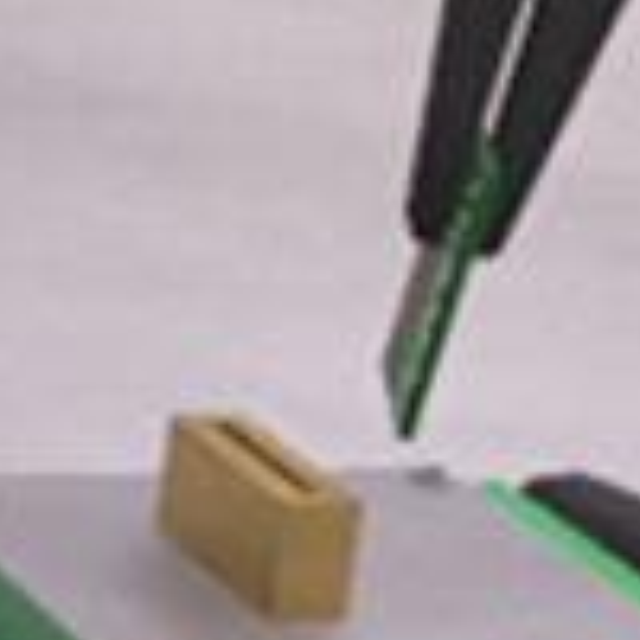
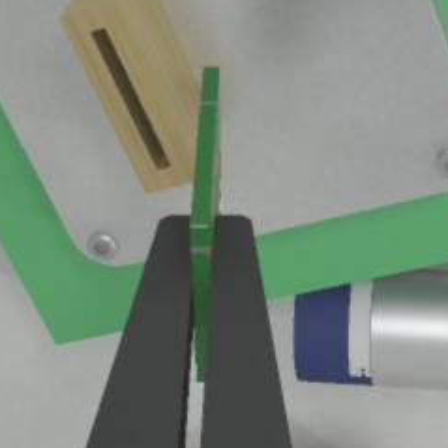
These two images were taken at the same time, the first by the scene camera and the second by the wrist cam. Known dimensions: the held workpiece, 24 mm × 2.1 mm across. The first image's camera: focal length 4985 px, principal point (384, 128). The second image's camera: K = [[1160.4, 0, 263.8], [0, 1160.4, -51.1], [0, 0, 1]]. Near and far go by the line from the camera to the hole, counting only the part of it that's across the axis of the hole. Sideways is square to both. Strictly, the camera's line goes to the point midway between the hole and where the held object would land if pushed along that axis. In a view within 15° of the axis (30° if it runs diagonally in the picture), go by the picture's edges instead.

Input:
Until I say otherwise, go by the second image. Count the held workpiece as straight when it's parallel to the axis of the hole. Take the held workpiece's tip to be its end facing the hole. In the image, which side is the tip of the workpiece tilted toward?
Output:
Left
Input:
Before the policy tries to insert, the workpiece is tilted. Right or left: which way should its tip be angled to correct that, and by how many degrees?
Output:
Right, 10.0 degrees
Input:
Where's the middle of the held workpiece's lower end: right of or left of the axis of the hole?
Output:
right
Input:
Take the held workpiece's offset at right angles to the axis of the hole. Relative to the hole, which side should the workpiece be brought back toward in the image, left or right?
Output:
Left
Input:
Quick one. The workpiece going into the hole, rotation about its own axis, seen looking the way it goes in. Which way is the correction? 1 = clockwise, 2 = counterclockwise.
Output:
2
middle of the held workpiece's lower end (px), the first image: (395, 403)
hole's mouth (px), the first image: (264, 457)
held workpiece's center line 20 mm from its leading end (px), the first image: (449, 240)
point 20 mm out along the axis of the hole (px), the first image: (288, 286)
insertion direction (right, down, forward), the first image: [-0.14, 0.96, 0.23]
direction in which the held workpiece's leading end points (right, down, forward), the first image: [-0.30, 0.92, 0.27]
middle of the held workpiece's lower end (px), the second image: (212, 138)
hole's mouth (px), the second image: (131, 100)
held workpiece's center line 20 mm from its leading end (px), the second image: (206, 236)
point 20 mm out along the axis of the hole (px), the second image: (91, 178)
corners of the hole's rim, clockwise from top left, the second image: (90, 32), (105, 27), (171, 166), (157, 170)
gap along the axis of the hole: 7.9 mm
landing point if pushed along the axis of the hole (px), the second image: (223, 109)
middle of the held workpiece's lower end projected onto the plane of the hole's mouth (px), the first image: (385, 470)
